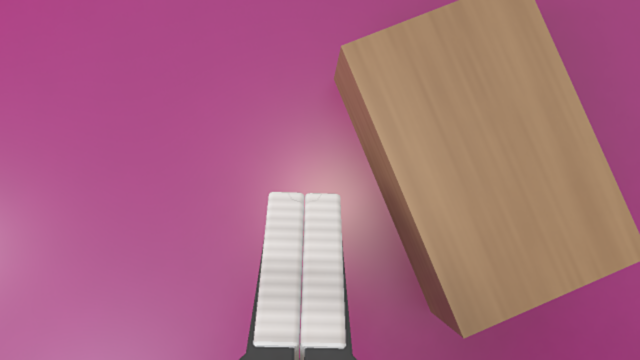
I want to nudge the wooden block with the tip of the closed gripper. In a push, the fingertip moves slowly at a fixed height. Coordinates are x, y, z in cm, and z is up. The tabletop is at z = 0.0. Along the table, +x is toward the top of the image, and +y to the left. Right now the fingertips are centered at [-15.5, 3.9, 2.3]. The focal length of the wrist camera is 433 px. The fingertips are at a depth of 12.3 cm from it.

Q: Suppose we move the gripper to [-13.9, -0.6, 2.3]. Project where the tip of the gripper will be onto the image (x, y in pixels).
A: [459, 160]

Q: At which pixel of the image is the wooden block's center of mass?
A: [473, 157]

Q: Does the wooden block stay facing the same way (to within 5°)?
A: Yes

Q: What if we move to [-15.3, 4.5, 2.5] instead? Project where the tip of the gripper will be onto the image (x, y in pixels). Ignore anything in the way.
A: [281, 210]
